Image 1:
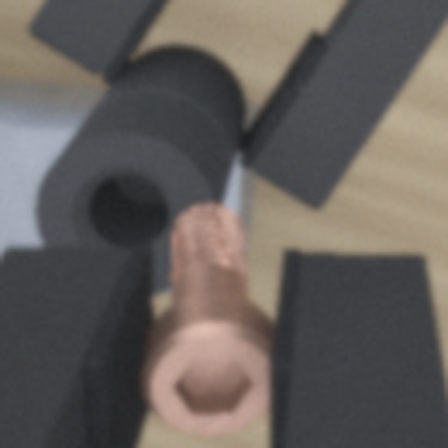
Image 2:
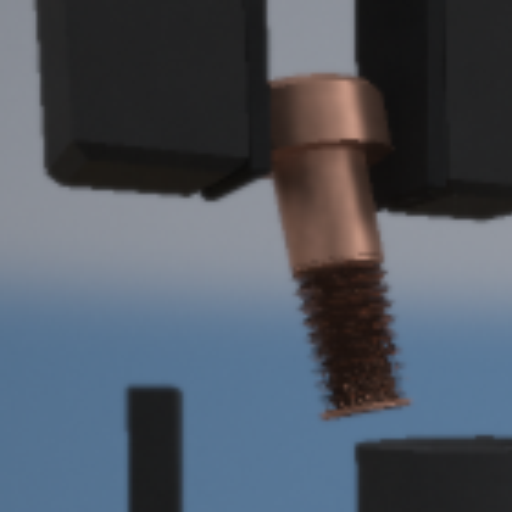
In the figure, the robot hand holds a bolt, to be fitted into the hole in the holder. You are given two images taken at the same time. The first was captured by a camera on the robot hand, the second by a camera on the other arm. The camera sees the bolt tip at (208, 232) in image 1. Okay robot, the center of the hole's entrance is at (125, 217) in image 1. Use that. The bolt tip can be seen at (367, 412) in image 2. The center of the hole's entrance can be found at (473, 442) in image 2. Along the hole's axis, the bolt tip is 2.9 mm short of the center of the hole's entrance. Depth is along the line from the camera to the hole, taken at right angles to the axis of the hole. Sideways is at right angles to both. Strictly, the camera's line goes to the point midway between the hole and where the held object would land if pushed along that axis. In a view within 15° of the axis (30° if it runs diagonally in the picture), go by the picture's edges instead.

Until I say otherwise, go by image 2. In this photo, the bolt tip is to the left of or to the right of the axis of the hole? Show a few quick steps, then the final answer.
Tip at (367, 412), hole at (473, 442)
Gap along the axis ≈ 2.9 mm
Pushed straight in, it lands at (367, 446)
Its miss has a component of 105.5 px to the left
Scale that way ≈ 11.63 px/mm
Offset = 105.5 / 11.63 = 9.1 mm
=> Left
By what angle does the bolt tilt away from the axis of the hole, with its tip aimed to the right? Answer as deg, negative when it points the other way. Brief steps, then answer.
Tip at (367, 412)
20 mm back along its center line: (319, 173)
If it were straight, that would be at (361, 169)
The difference has a component of 42.0 px to the left
At about 12.43 px/mm, that's 42.0 / 12.43 = 3.4 mm
Its rear end leans asin(3.4 / 20) = 10° that way, so its tip points to the right
=> 10
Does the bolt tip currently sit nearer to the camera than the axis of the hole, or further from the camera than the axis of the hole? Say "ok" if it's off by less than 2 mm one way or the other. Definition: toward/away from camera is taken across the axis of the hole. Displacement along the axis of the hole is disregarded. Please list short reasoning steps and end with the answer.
Image 2: tip at (367, 412), hole at (473, 442)
Image 1: tip at (208, 232), hole at (125, 217)
Let g be the gap along the axis, d the offset away from image 2's camera, and s the offset to the right in image 2
s ≈ -9.1 mm
In image 2 it looks 2.6 mm out along the axis: 1.0 g + 0.07 d = 2.6
In image 1 it looks -2.3 mm out along the axis: 0.45 g + 0.89 d + 0.03 s = -2.3
Solving: g = 2.9 mm, d = -3.7 mm
=> Nearer
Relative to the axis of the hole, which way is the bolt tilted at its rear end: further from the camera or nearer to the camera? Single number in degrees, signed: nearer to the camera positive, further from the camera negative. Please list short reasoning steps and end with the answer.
If it were straight, the bolt would be seen about 88° from end-on
It's seen about 91° from end-on
Its rear end leans 91 - 88 = 3° further from the camera, so its tip points nearer to the camera
=> -3
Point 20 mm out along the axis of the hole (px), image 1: (83, 303)
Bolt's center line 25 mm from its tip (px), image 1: (213, 376)
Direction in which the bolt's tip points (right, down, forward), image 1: [-0.14, -0.36, 0.92]
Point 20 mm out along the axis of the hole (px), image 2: (470, 213)
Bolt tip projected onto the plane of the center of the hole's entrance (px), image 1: (211, 221)
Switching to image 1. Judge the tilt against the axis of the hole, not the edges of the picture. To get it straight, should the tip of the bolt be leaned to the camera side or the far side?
Lean it 3° to the far side.
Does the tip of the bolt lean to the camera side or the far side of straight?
It leans to the camera side, by 3°.
